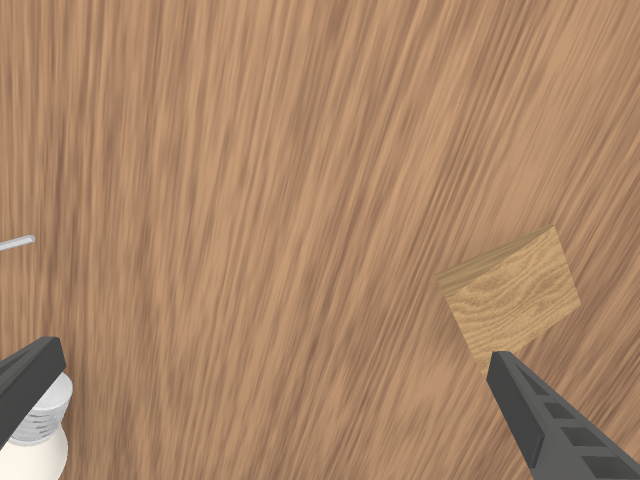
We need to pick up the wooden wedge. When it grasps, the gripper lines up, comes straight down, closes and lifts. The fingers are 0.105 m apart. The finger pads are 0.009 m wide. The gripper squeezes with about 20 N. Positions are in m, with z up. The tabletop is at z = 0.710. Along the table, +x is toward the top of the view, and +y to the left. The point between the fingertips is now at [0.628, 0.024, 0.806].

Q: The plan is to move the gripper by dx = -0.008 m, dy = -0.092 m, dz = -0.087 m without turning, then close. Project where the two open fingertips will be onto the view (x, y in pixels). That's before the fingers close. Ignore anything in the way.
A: [389, 243] and [631, 251]

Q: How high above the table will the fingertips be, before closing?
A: 0.009 m

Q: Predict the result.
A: It slips out of the fingers as they lift.
